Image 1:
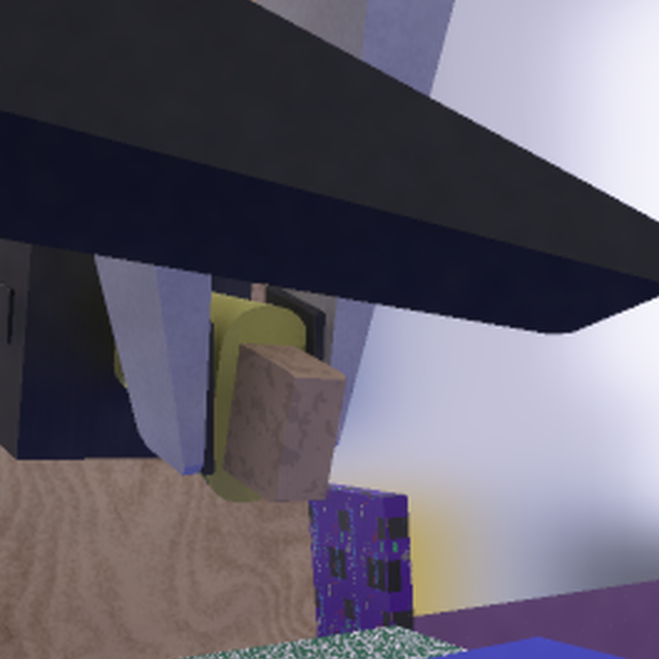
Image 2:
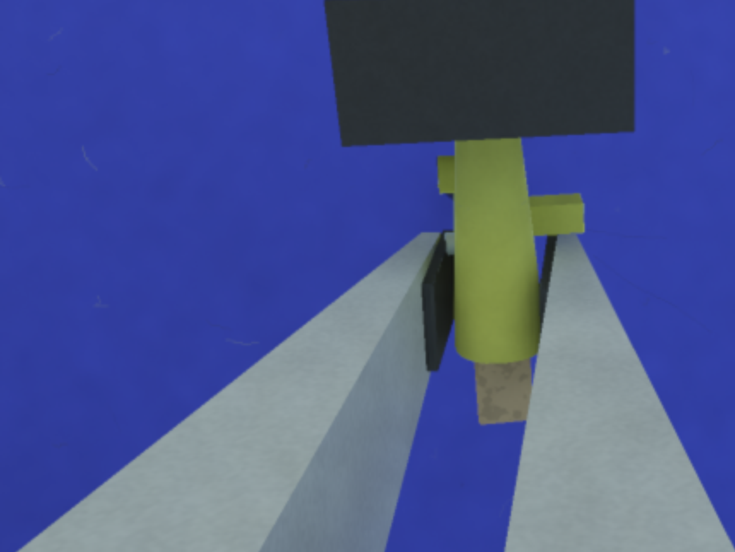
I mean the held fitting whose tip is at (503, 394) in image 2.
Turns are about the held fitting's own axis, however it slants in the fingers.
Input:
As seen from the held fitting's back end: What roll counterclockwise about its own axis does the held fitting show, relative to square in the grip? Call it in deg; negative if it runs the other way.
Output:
8
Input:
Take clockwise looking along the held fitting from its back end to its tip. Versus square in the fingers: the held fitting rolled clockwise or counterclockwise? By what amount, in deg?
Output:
counterclockwise, 8 degrees
